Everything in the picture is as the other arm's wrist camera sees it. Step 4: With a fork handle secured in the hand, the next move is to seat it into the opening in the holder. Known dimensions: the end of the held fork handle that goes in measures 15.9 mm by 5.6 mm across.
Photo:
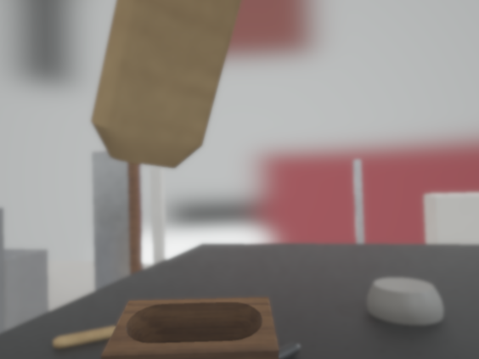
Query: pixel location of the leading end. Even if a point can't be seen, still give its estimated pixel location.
(144, 162)

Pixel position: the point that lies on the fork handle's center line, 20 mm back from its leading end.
(180, 14)

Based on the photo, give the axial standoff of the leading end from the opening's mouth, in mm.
23.6 mm

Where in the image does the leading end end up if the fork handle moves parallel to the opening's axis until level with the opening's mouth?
(155, 314)

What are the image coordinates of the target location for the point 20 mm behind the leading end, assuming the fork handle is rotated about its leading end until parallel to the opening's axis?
(133, 5)

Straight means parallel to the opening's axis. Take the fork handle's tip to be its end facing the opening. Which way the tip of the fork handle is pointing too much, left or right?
It points too much to the left.

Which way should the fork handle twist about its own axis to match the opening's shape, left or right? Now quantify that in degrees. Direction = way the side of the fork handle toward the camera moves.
left, 35.3°

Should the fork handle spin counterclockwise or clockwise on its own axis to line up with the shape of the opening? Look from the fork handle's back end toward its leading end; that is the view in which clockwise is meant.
clockwise

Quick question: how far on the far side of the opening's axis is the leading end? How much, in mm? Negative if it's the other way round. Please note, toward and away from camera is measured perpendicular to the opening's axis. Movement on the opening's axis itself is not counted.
2.9

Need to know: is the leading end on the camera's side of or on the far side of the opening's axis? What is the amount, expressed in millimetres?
far side, 2.9 mm
